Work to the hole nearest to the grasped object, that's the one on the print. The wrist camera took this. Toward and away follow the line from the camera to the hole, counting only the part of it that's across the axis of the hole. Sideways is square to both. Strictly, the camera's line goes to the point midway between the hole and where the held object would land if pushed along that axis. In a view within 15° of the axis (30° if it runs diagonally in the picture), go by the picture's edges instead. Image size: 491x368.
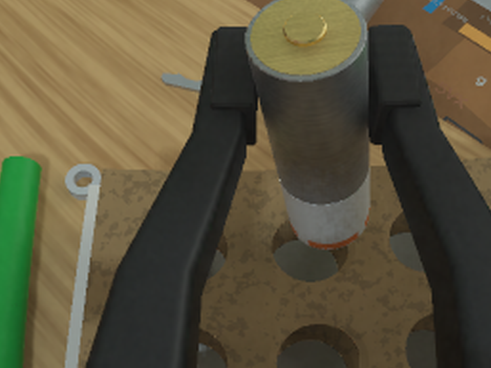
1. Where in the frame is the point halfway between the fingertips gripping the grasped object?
(311, 48)
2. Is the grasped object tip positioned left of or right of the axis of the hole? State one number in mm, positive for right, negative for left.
2
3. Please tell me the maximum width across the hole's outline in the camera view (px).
77 px
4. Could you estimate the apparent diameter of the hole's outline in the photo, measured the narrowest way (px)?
68 px
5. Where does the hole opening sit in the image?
(310, 245)
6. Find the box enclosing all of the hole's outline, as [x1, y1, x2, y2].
[272, 212, 348, 280]
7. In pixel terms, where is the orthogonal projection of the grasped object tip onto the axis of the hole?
(316, 226)
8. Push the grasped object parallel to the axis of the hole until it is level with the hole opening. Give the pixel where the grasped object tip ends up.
(322, 234)
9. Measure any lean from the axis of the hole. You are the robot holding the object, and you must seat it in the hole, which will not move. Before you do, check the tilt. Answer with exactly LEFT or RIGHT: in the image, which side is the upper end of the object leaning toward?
LEFT
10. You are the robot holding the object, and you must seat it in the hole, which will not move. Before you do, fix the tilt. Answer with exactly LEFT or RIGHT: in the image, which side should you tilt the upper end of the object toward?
RIGHT
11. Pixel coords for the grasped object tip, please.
(329, 214)
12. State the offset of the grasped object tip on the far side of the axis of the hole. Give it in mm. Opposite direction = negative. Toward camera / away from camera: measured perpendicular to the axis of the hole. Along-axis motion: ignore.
4
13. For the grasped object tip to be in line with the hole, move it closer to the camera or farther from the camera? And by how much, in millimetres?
closer, 4 mm
